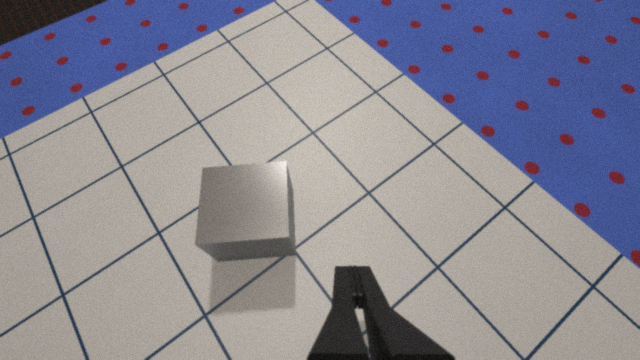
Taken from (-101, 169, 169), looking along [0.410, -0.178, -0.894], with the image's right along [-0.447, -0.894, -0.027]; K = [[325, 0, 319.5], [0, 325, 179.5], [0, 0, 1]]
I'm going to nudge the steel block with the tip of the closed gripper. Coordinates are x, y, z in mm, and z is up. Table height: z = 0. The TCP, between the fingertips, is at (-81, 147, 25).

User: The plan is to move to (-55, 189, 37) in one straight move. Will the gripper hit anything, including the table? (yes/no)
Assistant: no

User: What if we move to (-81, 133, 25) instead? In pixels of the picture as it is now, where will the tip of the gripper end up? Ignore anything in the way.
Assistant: (379, 256)

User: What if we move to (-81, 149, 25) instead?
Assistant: (349, 272)

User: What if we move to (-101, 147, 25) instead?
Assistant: (376, 317)

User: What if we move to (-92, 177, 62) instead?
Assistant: (293, 326)
